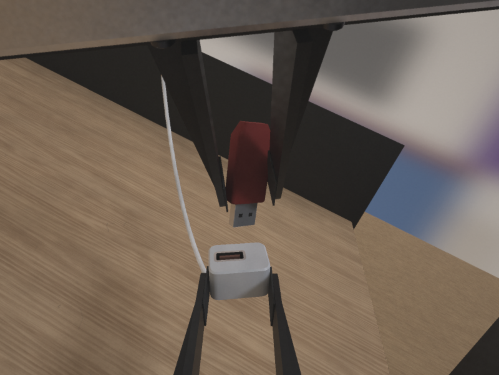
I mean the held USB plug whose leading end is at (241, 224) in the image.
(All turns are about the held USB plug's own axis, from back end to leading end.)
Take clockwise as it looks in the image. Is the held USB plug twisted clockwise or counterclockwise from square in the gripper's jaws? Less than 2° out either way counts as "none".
Counterclockwise
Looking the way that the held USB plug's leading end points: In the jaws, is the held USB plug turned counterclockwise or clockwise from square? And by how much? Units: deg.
Counterclockwise, 25°
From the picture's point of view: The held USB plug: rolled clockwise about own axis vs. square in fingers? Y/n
No
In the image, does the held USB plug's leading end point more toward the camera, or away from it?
Away
